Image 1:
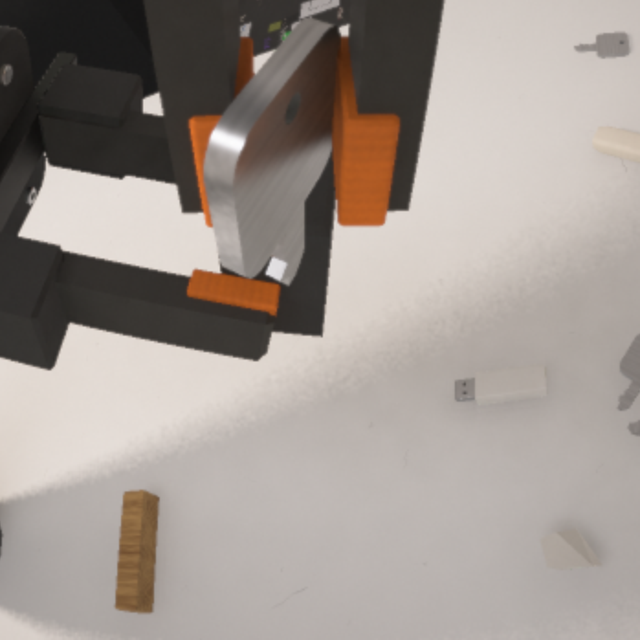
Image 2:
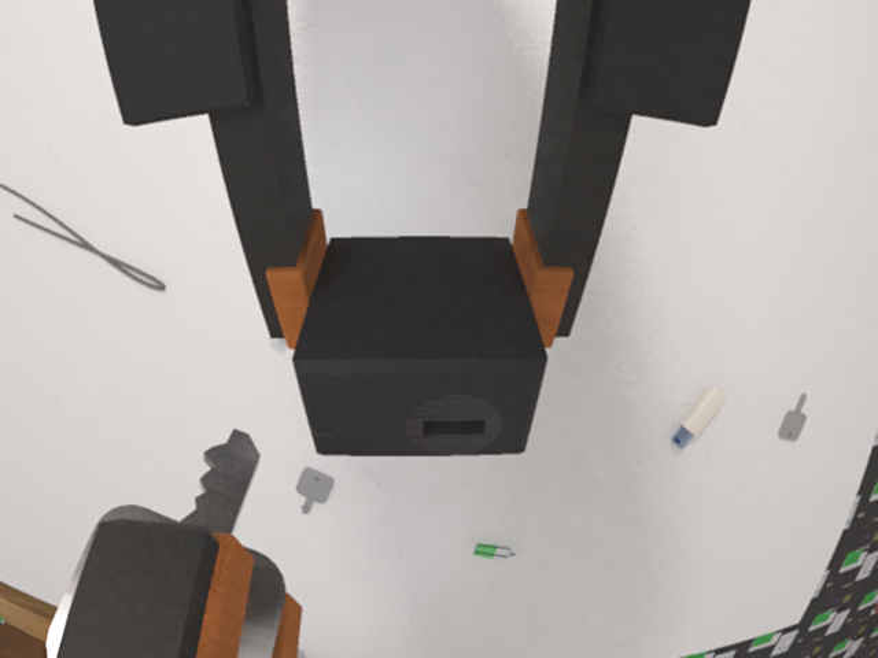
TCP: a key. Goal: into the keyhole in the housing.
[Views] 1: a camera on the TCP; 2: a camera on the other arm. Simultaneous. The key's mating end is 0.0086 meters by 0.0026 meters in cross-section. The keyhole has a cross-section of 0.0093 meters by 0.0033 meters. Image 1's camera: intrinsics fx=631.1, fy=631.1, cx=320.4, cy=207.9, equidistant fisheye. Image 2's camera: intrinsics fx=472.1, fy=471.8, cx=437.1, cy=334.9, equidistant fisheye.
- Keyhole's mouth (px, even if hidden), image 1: (296, 144)
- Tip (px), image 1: (285, 276)
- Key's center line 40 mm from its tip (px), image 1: (279, 105)
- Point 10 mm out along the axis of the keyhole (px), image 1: (297, 106)
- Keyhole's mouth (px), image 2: (454, 427)
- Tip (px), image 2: (240, 435)
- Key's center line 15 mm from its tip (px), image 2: (207, 515)
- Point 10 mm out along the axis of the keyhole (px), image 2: (458, 483)
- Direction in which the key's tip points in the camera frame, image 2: [0.08, -0.63, 0.77]
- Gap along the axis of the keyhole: 1 mm
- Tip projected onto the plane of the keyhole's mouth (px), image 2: (241, 432)
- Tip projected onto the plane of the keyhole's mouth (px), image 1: (285, 278)
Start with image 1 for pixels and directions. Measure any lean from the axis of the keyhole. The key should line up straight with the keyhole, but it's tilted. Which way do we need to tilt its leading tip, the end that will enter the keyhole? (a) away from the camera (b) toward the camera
b
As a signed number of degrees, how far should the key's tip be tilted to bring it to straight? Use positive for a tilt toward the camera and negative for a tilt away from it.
+6°
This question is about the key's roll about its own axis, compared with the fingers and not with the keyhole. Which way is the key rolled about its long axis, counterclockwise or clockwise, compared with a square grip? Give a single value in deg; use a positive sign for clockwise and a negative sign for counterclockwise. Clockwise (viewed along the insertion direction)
27
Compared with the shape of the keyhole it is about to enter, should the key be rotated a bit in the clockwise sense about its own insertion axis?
No
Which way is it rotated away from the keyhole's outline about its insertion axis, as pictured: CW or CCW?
CW
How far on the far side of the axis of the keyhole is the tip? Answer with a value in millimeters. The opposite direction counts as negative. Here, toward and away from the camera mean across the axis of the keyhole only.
-34
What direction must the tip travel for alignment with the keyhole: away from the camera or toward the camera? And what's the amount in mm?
Away, 34 mm
